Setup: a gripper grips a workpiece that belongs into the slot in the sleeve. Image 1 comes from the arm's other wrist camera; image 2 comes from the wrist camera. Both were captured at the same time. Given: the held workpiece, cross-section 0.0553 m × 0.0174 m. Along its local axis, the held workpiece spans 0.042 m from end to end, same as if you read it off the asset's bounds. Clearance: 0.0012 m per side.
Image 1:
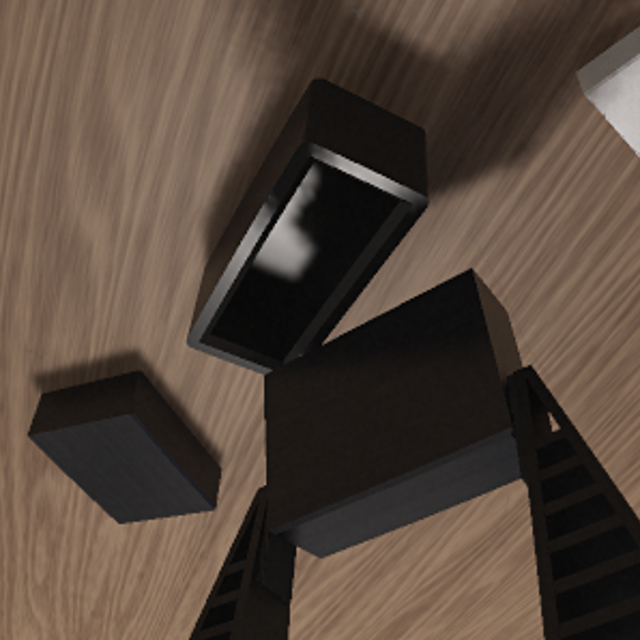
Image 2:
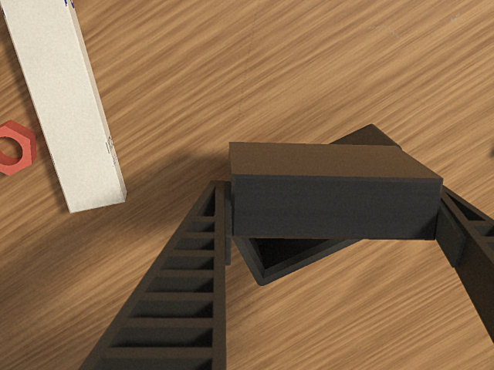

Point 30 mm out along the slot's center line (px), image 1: (282, 381)

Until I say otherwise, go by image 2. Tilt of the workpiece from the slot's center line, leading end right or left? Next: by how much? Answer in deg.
Right, 4°

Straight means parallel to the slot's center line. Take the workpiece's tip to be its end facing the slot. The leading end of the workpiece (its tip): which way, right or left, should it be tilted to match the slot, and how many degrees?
Left, 4°
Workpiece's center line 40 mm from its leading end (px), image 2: (335, 206)

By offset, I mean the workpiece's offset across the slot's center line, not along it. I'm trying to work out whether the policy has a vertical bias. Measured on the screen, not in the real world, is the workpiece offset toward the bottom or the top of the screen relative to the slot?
Top

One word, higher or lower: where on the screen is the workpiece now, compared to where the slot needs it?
higher
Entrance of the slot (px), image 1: (295, 278)

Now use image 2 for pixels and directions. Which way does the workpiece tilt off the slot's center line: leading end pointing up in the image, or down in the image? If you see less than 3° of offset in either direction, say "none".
Down

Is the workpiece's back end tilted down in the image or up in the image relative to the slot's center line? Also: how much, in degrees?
Up, 6°

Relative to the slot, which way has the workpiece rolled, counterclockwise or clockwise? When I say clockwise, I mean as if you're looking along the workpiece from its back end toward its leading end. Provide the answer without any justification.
Clockwise
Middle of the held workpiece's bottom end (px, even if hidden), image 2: (310, 168)
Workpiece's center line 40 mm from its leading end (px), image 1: (404, 493)

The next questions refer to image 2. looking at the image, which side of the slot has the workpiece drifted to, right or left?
left

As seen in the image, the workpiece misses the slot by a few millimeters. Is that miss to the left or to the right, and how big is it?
To the left, 8 mm
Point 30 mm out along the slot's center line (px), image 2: (351, 259)
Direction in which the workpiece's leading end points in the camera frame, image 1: [-0.14, -0.76, 0.64]
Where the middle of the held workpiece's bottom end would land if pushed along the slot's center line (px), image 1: (383, 320)
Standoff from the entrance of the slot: 6 mm
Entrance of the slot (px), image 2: (326, 218)
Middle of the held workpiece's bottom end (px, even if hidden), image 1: (382, 340)
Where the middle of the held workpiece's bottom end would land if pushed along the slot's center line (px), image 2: (306, 162)
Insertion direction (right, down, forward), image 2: [-0.13, -0.38, 0.92]
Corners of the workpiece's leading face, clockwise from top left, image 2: (231, 143), (391, 147), (387, 192), (230, 189)
